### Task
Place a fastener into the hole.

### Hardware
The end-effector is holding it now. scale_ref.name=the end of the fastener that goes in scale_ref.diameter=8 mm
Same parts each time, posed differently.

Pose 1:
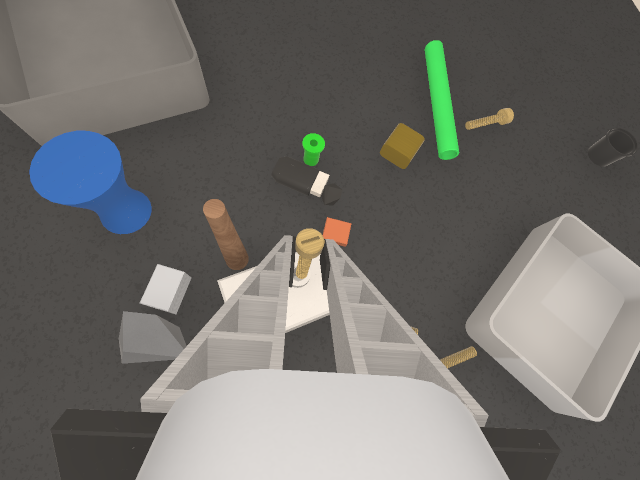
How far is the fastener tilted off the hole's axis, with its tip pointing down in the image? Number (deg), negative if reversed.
9
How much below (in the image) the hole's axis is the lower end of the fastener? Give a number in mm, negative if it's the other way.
1
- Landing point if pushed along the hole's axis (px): (300, 275)
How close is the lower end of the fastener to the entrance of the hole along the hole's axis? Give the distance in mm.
Can't tell exactly from nearly end-on: roughly 0 to 20 mm. A look from the side would help.

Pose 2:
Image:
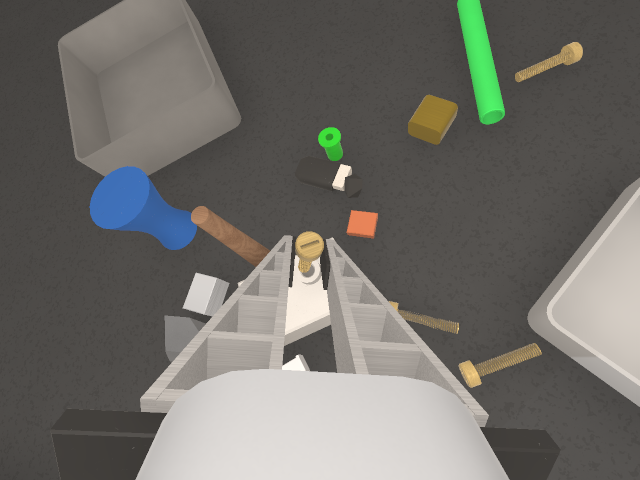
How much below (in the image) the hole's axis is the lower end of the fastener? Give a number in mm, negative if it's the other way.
-2
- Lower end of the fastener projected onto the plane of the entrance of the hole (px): (304, 267)
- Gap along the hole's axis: 2 mm

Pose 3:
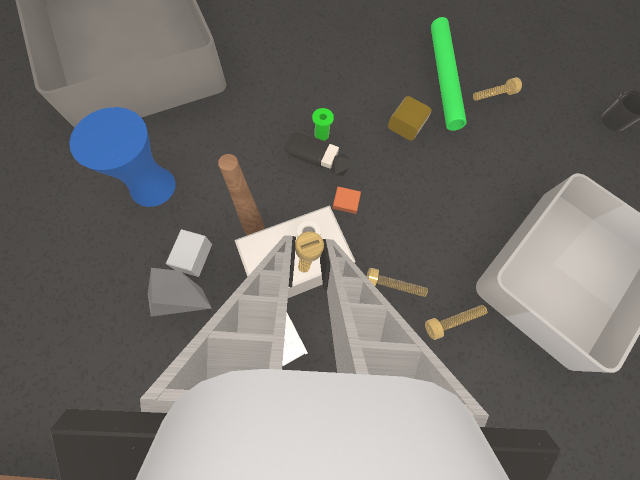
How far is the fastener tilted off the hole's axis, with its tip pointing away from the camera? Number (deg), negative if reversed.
0
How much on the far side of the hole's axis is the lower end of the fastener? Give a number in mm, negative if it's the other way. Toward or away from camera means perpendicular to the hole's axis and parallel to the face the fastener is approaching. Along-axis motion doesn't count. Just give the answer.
-29
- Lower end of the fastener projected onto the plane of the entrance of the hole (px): (304, 271)
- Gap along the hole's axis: 11 mm

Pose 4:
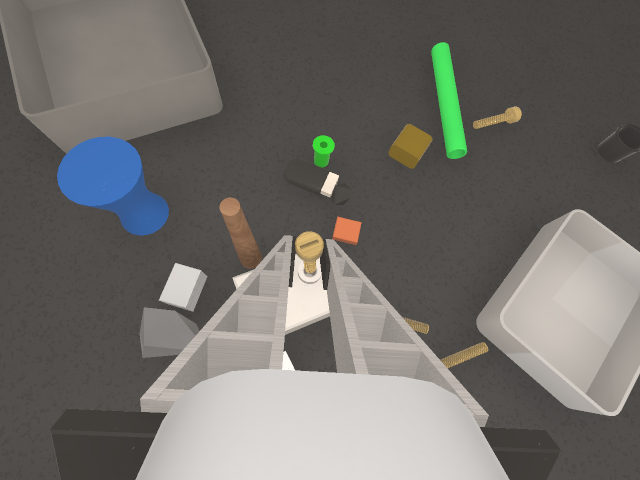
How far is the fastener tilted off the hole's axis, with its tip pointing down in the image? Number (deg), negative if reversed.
0
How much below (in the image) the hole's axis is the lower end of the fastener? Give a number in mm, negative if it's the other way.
1
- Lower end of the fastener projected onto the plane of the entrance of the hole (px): (309, 271)
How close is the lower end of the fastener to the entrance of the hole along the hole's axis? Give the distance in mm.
Can't tell exactly from nearly end-on: roughly 1 to 25 mm. A look from the side would help.

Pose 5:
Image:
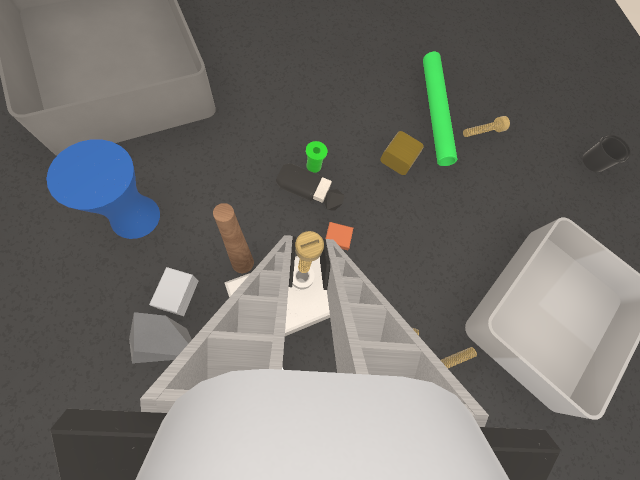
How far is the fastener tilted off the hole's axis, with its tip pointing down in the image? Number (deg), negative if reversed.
0
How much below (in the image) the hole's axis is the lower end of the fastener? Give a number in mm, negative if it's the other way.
-2
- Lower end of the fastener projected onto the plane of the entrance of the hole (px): (302, 272)
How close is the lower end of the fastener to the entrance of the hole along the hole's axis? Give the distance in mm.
Can't tell exactly from nearly end-on: roughly 3 to 28 mm. A look from the side would help.

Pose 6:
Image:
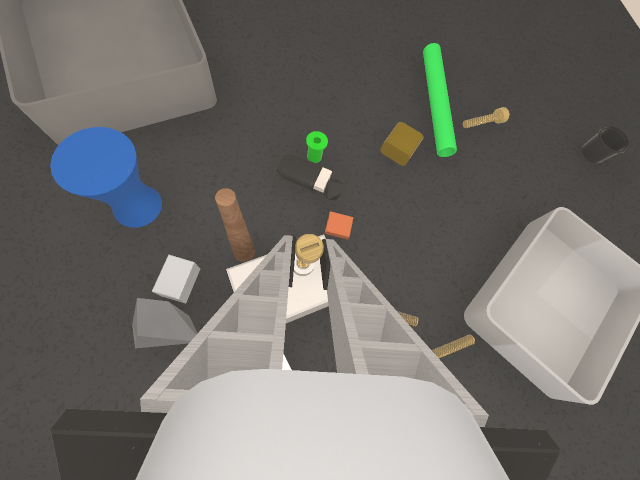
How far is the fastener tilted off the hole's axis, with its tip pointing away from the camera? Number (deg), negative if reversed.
6
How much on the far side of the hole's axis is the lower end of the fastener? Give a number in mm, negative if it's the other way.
-4
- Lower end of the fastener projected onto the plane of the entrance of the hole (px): (301, 267)
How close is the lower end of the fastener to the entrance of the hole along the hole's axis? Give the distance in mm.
Can't tell exactly at this size: roughly 3 to 28 mm. A closer look would settle it.

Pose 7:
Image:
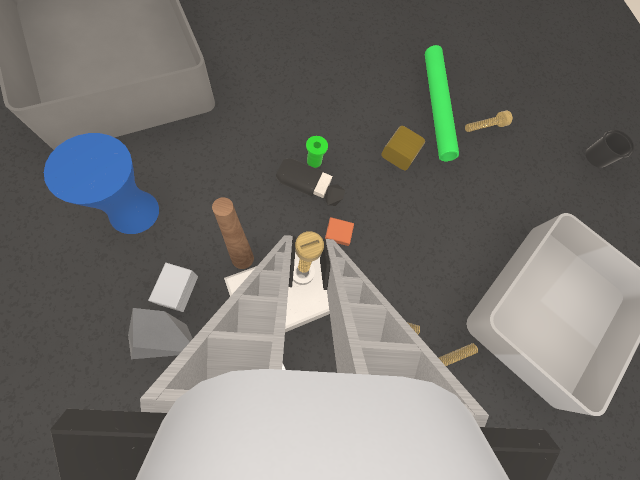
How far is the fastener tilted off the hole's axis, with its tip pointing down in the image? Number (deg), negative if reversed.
0
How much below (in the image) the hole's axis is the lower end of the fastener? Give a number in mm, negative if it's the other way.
0
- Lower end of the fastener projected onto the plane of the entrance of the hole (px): (302, 271)
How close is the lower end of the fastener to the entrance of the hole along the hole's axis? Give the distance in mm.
Can't tell exactly from nearly end-on: roughly 0 to 25 mm. A look from the side would help.

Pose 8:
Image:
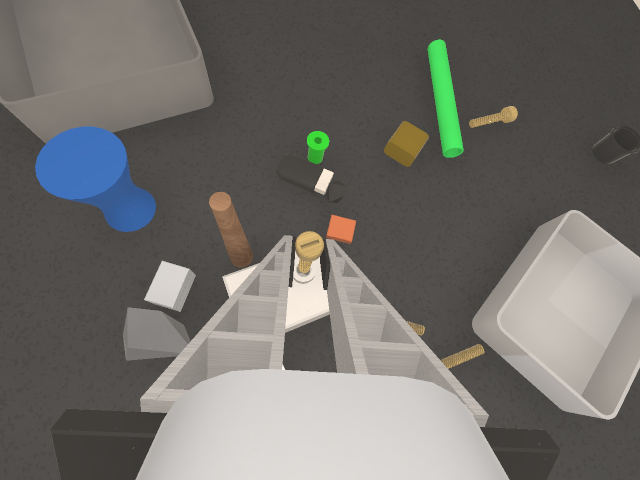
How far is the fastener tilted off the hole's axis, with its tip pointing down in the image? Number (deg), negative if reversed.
0
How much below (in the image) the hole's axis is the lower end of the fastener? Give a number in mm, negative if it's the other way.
0
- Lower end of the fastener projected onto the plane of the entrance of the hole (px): (303, 268)
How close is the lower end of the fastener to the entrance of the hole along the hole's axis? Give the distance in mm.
Can't tell exactly from nearly end-on: roughly 0 to 16 mm. A look from the side would help.
